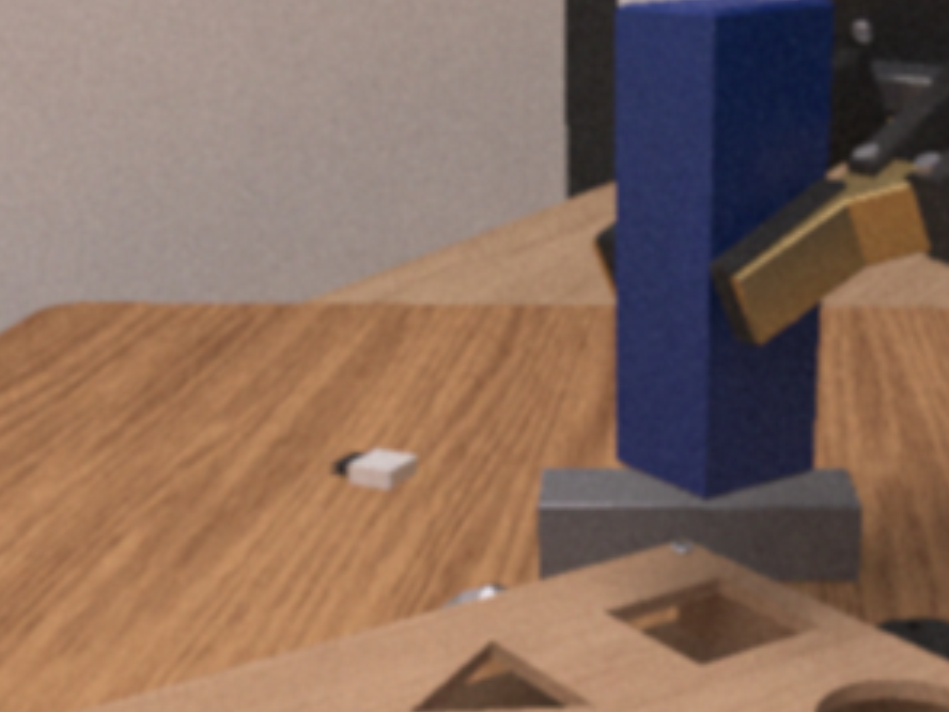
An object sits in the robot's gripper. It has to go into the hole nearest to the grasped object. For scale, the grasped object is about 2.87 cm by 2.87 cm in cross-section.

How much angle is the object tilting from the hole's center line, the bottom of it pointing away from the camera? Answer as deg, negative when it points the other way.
0.1
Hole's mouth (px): [711, 618]
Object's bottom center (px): [713, 469]
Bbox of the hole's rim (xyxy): [602, 576, 823, 666]
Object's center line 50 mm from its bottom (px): [718, 230]
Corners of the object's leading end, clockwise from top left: [623, 465], [720, 441], [805, 473], [705, 500]
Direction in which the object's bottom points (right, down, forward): [0.04, 0.94, 0.33]
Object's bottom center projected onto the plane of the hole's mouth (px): [710, 618]
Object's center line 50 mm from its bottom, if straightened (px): [717, 230]
